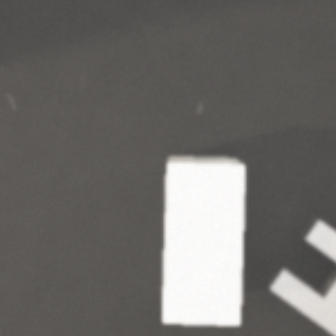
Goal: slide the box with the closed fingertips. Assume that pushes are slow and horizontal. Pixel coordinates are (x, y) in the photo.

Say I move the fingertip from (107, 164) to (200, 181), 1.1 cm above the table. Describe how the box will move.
It slides, and turns clockwise by about 35° (seen from above).
